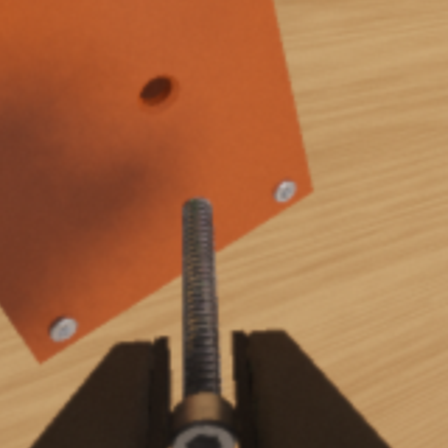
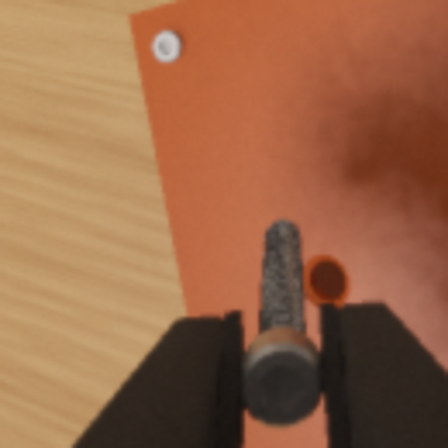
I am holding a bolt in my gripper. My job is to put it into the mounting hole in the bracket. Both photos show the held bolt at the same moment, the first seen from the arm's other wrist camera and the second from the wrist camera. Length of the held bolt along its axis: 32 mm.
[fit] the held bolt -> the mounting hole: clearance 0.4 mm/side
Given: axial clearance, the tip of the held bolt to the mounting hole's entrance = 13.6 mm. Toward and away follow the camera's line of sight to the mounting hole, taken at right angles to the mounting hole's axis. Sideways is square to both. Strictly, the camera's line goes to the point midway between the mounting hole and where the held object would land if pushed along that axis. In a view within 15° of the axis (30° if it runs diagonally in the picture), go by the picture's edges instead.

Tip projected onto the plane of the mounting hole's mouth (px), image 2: [332, 209]
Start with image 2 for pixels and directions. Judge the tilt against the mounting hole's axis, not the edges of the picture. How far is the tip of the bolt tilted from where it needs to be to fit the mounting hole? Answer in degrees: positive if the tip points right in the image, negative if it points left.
-26°
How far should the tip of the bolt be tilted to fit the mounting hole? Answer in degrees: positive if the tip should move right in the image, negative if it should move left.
+26°
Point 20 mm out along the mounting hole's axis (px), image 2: [244, 339]
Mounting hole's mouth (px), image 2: [325, 282]
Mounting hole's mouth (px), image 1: [158, 94]
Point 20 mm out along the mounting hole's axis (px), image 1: [230, 189]
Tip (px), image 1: [197, 208]
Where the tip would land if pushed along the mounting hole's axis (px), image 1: [153, 144]
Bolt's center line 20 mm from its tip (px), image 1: [200, 337]
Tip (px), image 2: [282, 236]
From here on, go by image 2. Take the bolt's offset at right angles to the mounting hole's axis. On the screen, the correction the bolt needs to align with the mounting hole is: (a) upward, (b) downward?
(b) downward
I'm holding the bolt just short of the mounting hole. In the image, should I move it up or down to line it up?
down
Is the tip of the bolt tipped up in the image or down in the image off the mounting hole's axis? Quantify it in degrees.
Up, 5 degrees
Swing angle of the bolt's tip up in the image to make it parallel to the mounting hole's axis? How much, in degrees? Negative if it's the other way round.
-5
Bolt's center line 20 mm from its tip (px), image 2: [282, 318]
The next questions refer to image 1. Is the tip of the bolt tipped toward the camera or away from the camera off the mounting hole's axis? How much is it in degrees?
Away, 17 degrees
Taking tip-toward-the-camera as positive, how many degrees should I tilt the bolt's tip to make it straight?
17 degrees
